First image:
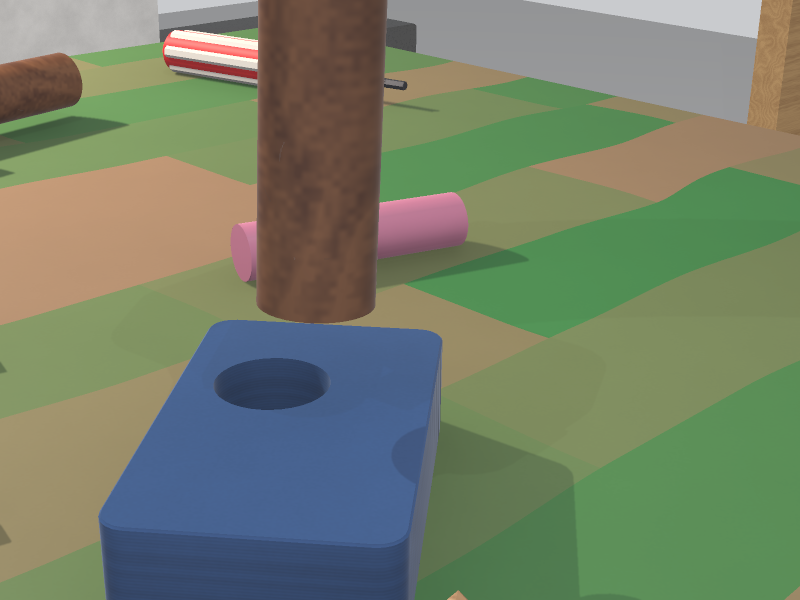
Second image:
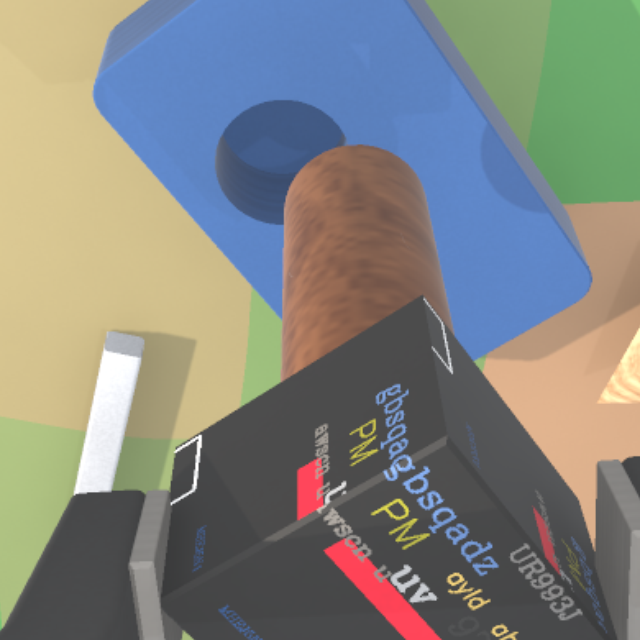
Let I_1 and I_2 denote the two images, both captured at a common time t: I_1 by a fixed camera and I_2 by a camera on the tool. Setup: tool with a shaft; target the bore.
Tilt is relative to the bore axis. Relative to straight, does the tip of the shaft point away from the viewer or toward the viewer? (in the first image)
toward
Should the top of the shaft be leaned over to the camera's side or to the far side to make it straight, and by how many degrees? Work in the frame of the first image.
To the camera's side, 3 degrees.
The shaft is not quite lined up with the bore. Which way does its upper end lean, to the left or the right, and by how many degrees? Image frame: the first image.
To the right, 2°
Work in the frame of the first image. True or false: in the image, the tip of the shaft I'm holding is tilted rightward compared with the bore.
False
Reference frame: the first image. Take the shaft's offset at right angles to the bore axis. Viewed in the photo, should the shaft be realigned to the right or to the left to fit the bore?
Left
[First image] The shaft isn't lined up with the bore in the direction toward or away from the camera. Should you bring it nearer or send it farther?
Farther
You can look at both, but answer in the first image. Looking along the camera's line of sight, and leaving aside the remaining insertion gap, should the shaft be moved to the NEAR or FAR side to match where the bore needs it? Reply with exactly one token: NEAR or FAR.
FAR
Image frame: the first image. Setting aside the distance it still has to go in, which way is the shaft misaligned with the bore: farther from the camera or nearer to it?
Nearer
